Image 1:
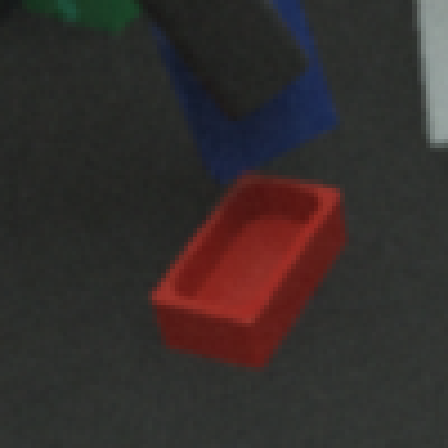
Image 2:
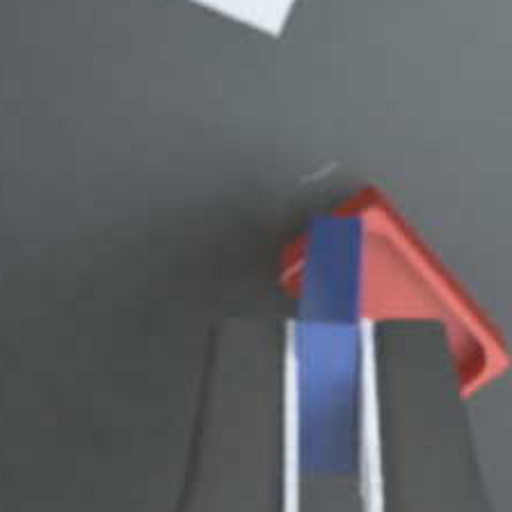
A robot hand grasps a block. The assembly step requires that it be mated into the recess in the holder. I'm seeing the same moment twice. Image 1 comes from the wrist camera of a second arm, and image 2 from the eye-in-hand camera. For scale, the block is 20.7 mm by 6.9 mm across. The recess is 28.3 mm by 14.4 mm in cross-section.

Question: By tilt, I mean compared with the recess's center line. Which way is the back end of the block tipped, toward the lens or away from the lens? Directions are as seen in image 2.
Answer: Away from the lens

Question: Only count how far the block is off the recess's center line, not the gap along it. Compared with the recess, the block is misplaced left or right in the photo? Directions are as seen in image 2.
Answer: Left

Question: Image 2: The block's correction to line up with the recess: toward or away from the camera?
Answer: Away

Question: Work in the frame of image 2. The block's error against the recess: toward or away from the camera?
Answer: Toward

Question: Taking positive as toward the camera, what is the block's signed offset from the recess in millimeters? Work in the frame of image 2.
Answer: +10 mm

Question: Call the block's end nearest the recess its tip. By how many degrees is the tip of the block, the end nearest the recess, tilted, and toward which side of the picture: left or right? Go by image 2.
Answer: 5° to the right

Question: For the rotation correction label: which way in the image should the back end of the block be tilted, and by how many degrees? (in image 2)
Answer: Right, 5°

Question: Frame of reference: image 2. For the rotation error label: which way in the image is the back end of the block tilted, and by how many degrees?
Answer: Left, 5°

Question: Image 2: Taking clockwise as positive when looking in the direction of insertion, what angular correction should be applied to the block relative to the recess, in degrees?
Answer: -39°

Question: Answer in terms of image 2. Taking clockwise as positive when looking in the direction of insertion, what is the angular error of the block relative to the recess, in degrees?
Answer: 39°
